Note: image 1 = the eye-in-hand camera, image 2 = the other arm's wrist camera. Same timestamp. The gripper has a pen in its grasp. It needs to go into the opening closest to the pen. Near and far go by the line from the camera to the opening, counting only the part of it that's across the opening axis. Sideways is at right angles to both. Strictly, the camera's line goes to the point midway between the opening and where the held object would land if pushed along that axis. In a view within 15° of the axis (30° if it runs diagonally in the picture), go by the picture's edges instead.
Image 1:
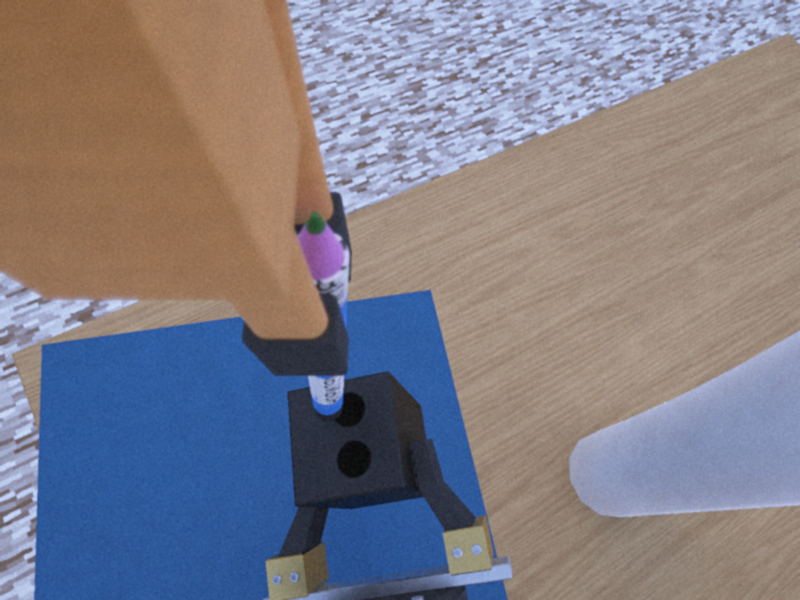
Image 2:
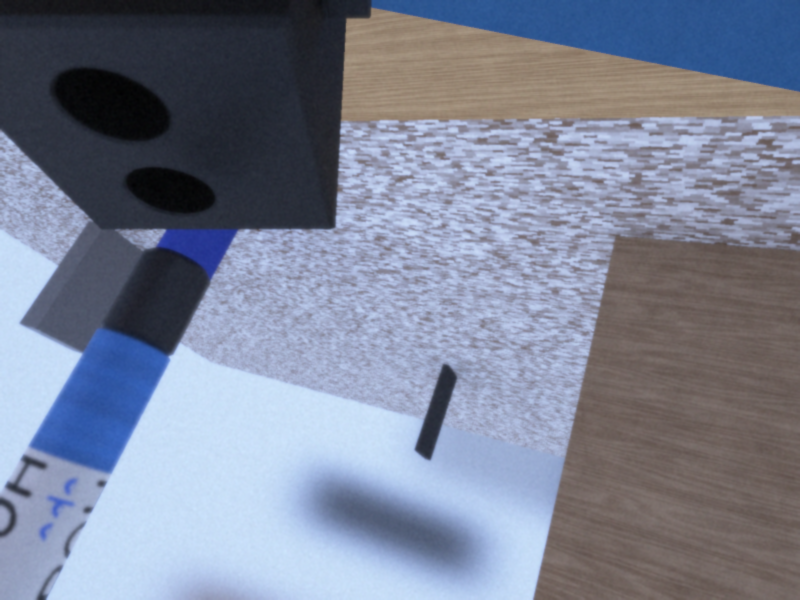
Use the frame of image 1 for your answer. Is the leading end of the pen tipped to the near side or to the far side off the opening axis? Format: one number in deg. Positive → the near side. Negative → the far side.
-15

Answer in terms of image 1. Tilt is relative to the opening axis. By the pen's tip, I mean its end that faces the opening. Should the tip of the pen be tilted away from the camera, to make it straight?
No

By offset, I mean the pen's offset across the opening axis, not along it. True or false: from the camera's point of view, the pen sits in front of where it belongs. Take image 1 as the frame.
False

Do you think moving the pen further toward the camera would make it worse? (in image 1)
No

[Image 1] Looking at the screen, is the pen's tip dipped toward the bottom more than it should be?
Yes

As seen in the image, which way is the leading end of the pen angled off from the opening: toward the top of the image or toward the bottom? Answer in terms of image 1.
bottom

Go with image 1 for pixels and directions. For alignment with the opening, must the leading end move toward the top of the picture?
yes
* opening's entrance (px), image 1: (348, 409)
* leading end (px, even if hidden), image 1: (328, 408)
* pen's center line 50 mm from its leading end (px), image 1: (326, 375)
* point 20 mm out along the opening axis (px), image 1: (332, 399)
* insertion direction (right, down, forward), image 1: [0.21, 0.36, 0.91]
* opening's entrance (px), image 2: (171, 193)
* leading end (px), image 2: (180, 262)
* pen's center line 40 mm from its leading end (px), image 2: (35, 524)
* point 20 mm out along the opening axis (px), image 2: (150, 303)
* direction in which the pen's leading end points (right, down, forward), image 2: [0.31, -0.87, 0.39]
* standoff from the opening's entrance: 14 mm
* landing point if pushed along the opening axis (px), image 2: (192, 189)
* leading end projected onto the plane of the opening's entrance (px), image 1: (339, 413)
